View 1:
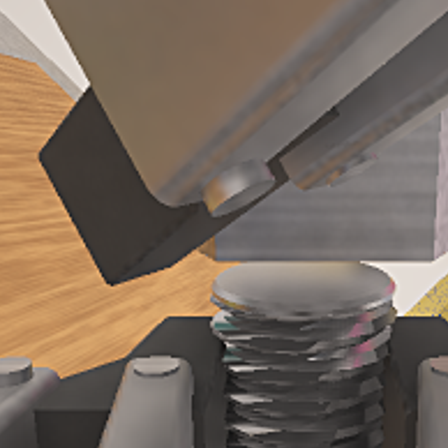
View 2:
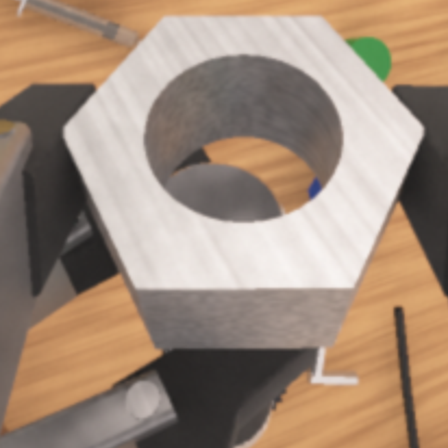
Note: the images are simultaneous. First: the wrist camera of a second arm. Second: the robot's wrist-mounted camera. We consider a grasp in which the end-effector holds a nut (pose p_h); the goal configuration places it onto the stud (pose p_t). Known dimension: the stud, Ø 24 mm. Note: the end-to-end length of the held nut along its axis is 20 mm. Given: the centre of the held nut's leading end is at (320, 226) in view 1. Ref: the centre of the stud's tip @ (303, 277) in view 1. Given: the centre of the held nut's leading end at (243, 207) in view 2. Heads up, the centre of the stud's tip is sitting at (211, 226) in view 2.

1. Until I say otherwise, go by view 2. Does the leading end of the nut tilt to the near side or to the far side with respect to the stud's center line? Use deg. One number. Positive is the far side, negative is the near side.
0
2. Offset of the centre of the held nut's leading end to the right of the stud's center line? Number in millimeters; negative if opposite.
5
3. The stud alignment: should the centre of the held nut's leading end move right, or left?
Left
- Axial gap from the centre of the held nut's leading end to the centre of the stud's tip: 6 mm
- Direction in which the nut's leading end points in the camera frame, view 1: [0.00, 0.96, 0.28]
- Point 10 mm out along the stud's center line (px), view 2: (209, 195)
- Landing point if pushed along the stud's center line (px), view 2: (243, 225)
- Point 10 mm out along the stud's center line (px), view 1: (303, 198)
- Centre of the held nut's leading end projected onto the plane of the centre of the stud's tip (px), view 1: (320, 269)
